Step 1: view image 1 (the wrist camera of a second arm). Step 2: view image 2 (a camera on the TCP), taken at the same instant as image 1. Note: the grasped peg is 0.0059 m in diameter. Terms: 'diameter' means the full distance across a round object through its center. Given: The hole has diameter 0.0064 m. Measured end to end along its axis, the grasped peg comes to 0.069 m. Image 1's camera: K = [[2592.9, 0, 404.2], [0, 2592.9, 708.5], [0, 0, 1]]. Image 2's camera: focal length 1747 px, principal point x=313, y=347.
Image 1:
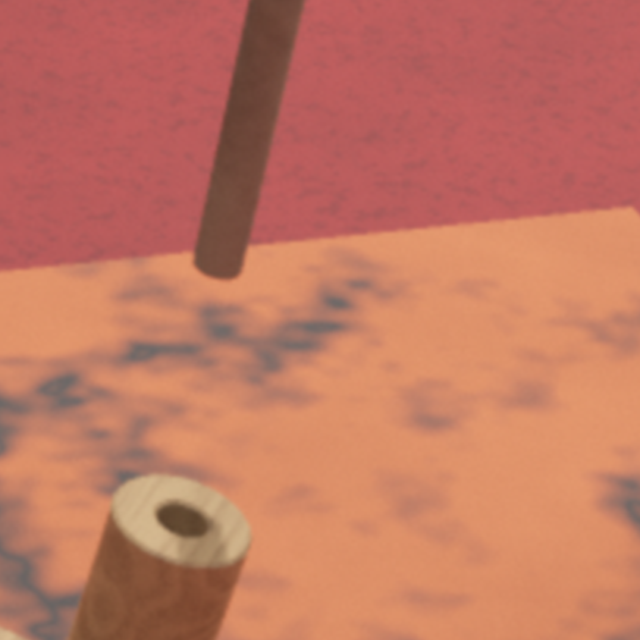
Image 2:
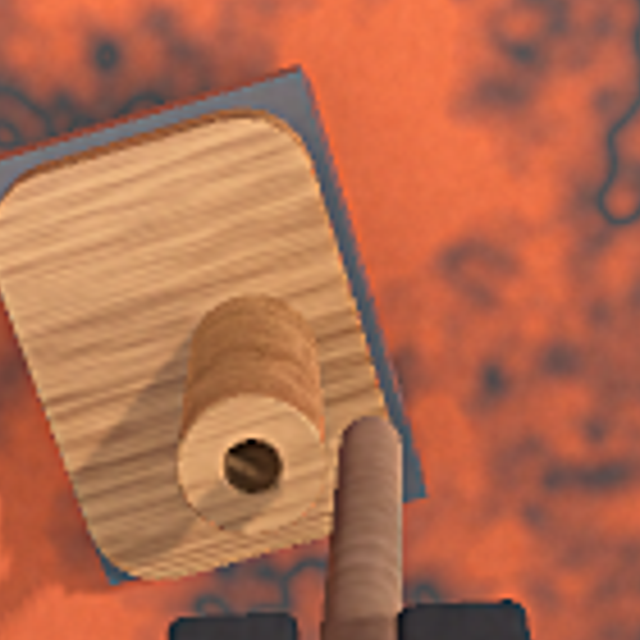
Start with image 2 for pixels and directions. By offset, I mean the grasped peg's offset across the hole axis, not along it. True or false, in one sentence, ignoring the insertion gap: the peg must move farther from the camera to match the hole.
True, it must move farther from the camera.

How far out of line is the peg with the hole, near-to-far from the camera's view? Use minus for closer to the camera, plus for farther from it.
-11.6 mm

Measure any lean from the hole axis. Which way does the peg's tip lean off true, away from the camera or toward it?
Away

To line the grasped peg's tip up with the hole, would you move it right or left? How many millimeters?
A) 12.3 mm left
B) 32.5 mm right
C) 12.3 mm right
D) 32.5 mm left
A

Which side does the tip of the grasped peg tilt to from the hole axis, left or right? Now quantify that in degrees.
Right, 4.1°
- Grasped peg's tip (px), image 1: x=217, y=265
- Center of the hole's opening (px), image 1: x=183, y=518
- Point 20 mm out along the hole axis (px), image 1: x=230, y=378
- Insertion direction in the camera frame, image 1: [-0.32, 0.73, 0.60]
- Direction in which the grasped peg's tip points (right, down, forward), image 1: [-0.23, 0.73, 0.64]
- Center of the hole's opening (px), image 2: x=251, y=468
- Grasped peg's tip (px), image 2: x=370, y=444
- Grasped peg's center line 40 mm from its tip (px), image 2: x=361, y=621
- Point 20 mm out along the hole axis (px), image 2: x=250, y=545
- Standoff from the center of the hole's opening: 23.8 mm
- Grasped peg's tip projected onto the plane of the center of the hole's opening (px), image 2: x=357, y=362
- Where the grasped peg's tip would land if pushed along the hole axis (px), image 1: x=163, y=431

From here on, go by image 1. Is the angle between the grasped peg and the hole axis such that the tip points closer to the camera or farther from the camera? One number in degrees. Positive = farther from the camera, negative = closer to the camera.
2.4

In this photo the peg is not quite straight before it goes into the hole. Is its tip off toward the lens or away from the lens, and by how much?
Away from the lens, 2.4°
